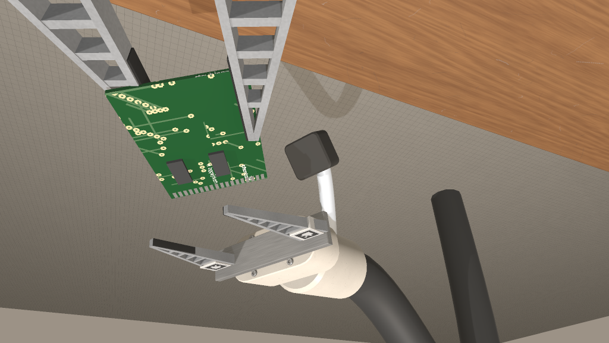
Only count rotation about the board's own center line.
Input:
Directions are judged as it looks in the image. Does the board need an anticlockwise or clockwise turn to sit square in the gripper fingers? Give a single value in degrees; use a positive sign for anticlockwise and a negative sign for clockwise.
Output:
-14
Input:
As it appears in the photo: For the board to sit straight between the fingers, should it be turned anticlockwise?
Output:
no
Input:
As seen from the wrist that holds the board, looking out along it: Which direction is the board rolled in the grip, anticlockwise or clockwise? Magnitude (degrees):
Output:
anticlockwise, 14°
